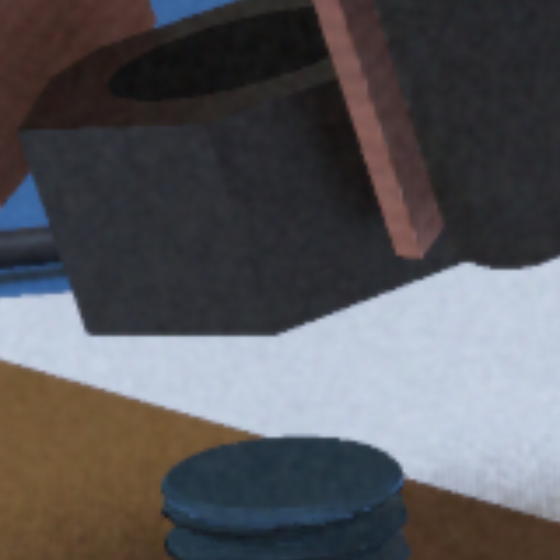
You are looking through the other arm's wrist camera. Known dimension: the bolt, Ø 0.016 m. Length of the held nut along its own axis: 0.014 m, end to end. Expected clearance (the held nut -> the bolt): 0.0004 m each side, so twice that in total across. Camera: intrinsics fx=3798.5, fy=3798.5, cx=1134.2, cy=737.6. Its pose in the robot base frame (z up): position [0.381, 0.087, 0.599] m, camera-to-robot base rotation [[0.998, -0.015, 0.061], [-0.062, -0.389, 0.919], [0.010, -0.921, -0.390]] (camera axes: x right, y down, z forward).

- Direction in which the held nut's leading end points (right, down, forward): [0.19, 0.87, 0.45]
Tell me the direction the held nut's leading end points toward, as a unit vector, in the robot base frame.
[0.20, 0.06, -0.98]
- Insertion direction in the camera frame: [-0.01, 0.92, 0.39]
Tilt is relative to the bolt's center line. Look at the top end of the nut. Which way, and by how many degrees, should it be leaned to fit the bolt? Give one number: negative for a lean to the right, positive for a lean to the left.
-12°
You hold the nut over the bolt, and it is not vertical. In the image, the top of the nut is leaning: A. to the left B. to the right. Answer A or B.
A
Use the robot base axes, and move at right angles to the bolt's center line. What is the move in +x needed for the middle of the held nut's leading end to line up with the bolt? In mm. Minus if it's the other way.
-2
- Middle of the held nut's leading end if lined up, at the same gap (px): [264, 258]
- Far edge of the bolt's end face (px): [279, 436]
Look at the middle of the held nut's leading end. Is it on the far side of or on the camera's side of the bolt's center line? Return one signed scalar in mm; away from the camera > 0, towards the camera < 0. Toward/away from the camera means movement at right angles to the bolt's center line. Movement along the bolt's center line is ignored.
0
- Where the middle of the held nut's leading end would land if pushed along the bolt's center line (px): [321, 468]
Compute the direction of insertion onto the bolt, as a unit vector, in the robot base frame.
[0.00, 0.00, -1.00]
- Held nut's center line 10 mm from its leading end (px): [258, 107]
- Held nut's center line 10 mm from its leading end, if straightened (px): [292, 100]
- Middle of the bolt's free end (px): [282, 471]
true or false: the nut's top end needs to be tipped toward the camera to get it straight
false
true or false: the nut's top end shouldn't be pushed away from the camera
false
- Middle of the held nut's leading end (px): [304, 256]
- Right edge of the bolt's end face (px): [395, 464]
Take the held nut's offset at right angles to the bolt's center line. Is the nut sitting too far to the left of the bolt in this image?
No
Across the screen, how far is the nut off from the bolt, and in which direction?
2 mm to the right
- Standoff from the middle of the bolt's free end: 14 mm
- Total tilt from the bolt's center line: 12°
